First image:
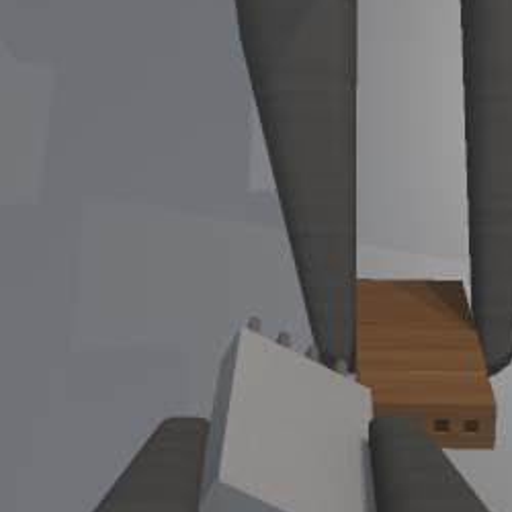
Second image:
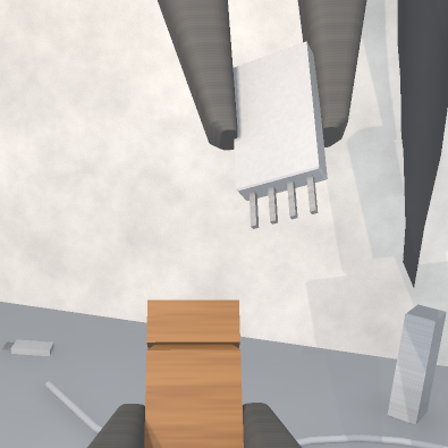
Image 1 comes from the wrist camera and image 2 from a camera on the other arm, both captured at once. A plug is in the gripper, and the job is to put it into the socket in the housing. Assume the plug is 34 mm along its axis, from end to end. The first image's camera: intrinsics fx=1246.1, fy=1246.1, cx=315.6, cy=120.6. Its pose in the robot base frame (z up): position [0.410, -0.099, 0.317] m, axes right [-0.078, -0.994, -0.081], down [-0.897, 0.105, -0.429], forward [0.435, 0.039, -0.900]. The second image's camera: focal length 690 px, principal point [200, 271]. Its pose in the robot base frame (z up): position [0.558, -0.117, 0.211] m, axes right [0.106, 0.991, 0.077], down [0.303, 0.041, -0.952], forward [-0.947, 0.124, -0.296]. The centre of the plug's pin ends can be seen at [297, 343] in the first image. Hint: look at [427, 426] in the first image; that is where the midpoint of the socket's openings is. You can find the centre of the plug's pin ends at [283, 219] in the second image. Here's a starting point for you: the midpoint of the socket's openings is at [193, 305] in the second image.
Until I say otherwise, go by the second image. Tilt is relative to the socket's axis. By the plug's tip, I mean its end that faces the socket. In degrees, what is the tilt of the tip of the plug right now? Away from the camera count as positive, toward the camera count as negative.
-3.2°
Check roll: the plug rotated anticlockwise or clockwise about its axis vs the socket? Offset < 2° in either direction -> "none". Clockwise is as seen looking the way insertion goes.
Clockwise
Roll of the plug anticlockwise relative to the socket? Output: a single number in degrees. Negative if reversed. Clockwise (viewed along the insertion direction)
-27.8
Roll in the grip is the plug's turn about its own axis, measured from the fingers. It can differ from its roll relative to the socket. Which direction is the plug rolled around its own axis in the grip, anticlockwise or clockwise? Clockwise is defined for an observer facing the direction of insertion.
Clockwise
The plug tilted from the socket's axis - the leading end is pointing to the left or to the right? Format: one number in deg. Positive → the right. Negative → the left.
+0.3
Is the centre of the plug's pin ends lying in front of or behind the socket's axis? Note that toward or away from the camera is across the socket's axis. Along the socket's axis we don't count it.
In front
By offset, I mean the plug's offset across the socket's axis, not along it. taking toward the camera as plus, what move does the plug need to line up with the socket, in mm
-14 mm
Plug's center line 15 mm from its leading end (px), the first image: [294, 415]
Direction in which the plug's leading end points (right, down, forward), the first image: [0.01, -0.29, 0.96]
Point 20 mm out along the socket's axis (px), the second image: [192, 206]
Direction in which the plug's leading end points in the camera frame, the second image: [0.01, 0.91, -0.42]
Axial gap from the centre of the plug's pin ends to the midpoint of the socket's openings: 10 mm
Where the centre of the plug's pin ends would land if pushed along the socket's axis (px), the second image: [287, 274]
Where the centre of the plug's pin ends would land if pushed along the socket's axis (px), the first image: [300, 308]
